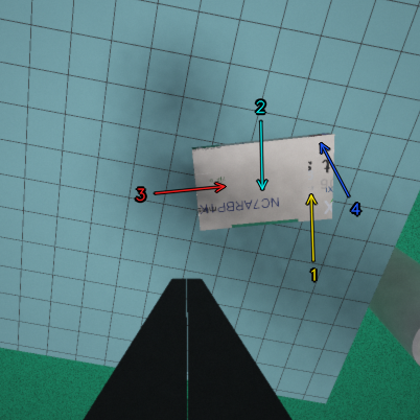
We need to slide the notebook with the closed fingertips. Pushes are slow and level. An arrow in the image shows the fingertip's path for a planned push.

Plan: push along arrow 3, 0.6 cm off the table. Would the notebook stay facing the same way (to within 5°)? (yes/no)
yes
